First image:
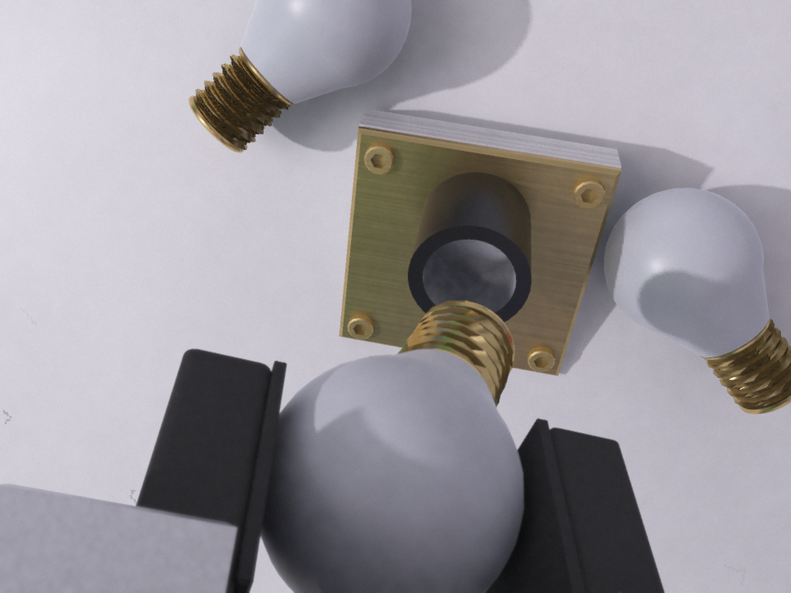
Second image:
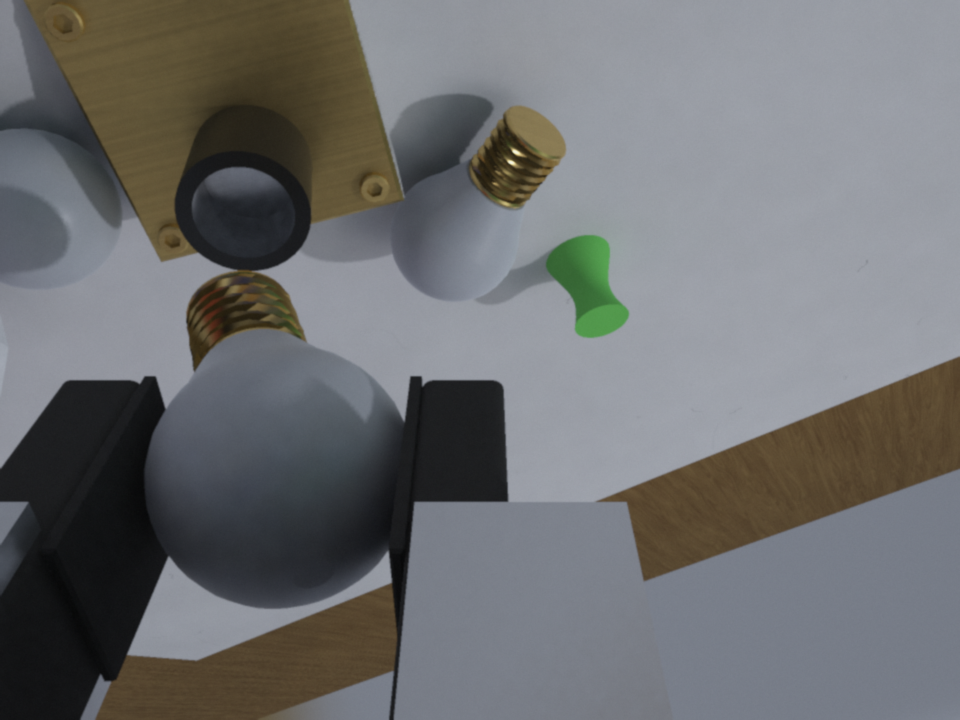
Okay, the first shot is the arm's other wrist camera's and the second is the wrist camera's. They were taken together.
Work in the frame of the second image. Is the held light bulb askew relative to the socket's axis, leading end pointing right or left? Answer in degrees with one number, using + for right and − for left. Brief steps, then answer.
Leading end at x=239, y=313
50 mm back along its center line: x=307, y=552
If it were straight, that would be at x=202, y=562
The difference has a component of 103.2 px right
At about 9.21 px/mm, that's 103.2 / 9.21 = 11.2 mm
Its tail end leans asin(11.2 / 50) = 13° that way, so its leading end points left
Final answer: -13
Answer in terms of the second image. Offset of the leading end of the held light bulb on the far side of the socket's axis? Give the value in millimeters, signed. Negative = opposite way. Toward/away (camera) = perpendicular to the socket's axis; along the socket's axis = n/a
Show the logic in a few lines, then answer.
The second image: leading end at x=239, y=313, socket at x=244, y=214
The first image: leading end at x=465, y=344, socket at x=468, y=280
Let g be the gap along the axis, d the offset away from the second image's camera, and s the offset to the right in the second image
s ≈ 1.8 mm
In the second image it looks 15.6 mm out along the axis: 0.45 g + 0.89 d - 0.01 s = 15.6
In the first image it looks 10.5 mm out along the axis: 0.53 g - 0.71 d - 0.46 s = 10.5
Solving: g = 26.8 mm, d = 4.0 mm
Final answer: 4.0
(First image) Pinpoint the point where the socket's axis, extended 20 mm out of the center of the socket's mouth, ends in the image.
x=461, y=340
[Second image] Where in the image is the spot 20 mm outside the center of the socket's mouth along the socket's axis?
x=234, y=268
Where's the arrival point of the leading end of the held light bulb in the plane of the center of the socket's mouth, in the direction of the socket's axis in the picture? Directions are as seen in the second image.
x=251, y=235
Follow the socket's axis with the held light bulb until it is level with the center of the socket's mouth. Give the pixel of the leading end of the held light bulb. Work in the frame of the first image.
x=474, y=261
